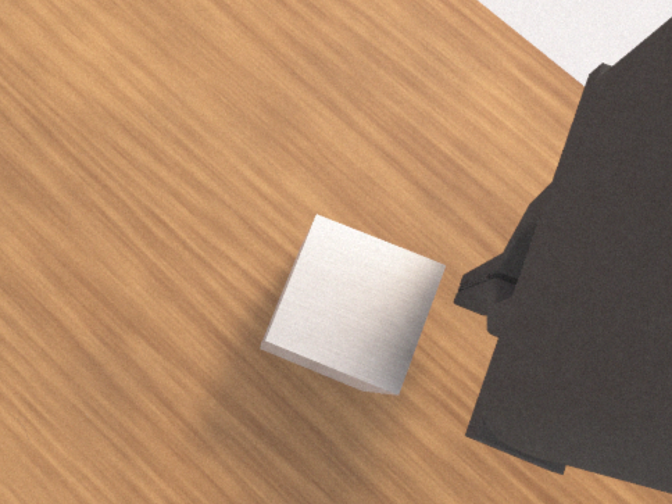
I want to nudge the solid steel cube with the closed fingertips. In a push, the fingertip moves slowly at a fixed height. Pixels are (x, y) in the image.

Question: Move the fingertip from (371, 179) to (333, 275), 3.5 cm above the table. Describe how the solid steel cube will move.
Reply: It slides, and turns counterclockwise by about 10° (seen from above).
